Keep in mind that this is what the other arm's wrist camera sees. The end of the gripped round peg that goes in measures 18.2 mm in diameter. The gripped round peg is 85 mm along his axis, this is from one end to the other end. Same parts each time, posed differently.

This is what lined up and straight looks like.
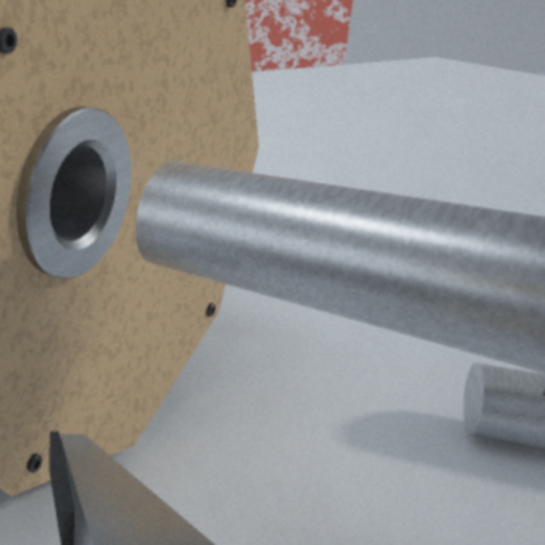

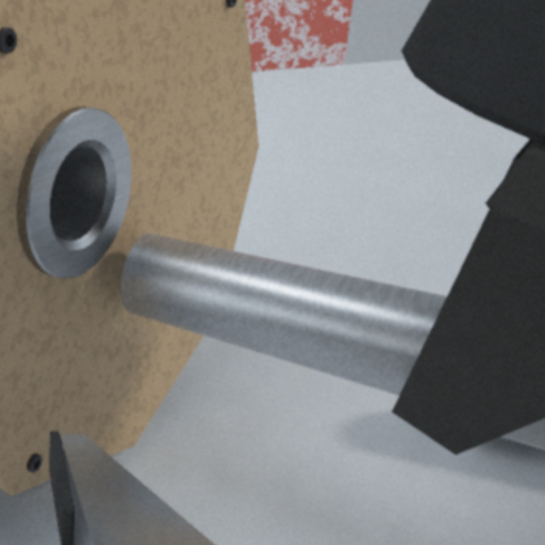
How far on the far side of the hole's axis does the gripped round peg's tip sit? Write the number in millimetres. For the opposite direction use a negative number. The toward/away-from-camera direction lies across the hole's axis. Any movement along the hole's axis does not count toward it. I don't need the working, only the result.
24.8
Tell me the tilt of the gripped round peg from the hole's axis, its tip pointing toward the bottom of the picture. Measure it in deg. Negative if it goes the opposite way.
2

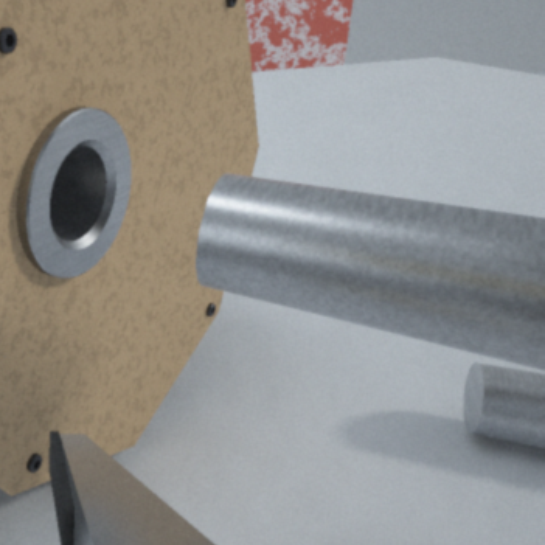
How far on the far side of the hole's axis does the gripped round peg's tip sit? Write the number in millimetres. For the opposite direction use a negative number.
-3.3
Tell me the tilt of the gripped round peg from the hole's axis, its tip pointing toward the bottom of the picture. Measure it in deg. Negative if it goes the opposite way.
2

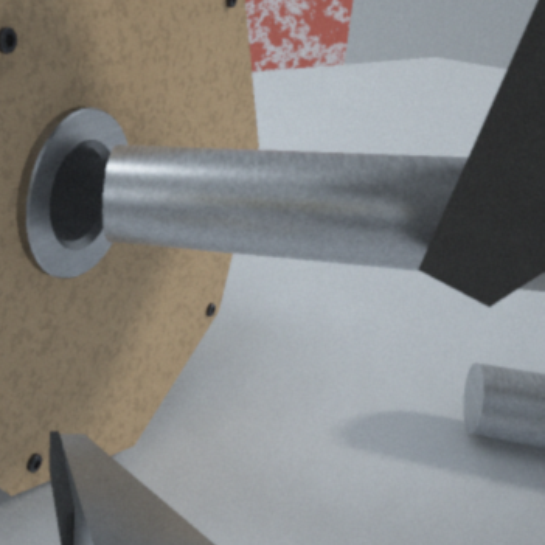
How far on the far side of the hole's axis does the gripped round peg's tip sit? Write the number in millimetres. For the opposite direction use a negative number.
0.9
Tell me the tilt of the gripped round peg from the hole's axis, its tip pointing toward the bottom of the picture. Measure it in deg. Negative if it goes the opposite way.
8

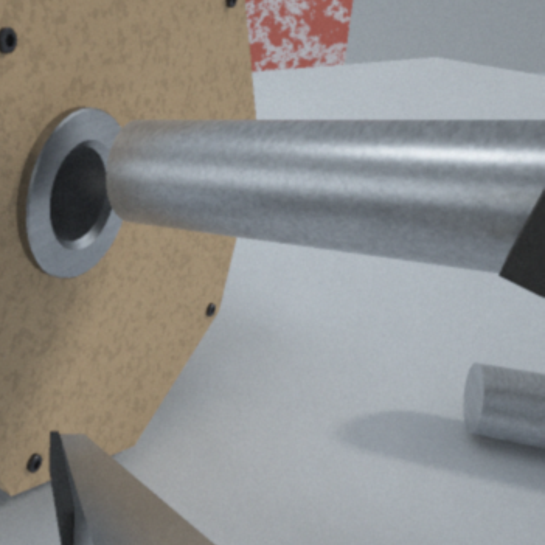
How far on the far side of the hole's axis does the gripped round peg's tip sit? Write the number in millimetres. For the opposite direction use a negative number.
-1.9
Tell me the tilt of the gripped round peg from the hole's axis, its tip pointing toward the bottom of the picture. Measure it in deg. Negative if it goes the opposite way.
5

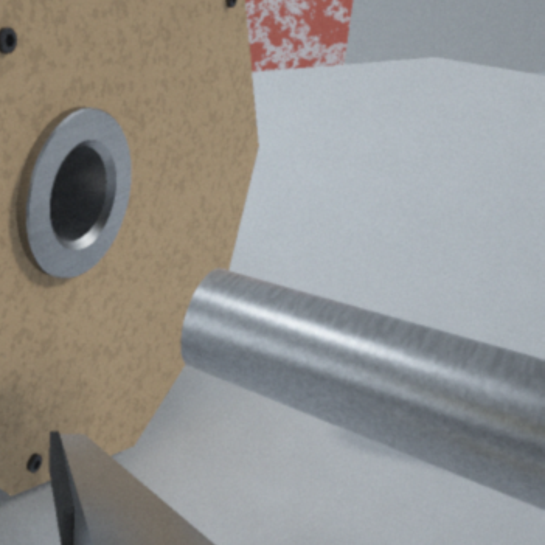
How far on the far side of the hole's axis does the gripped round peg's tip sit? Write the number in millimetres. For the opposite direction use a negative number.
9.0
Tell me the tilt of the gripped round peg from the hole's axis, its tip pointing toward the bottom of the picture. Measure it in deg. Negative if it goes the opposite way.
-1
